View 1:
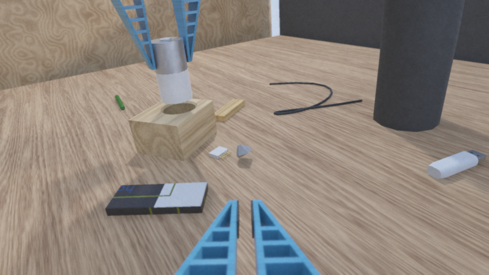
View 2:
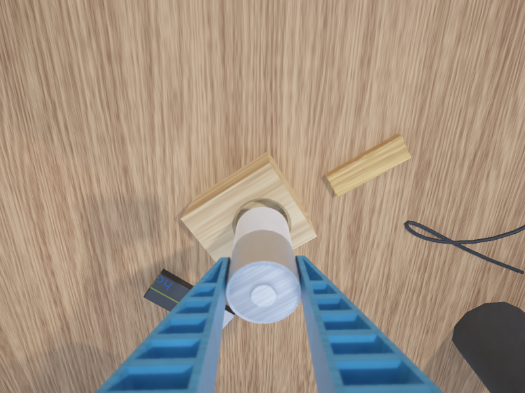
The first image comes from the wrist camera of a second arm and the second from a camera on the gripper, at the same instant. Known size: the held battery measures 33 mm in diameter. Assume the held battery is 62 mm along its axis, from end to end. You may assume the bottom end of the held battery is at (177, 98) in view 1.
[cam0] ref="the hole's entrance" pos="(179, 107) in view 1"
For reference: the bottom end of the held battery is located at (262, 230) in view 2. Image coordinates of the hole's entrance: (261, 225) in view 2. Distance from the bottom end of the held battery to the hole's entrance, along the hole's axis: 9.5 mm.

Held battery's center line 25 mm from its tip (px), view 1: (172, 75)
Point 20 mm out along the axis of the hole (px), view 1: (175, 89)
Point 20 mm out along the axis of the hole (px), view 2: (262, 240)
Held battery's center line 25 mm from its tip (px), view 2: (262, 251)
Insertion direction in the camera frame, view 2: [-0.01, -0.34, 0.94]
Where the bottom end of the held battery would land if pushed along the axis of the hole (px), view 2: (262, 224)
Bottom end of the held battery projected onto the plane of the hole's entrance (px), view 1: (178, 107)
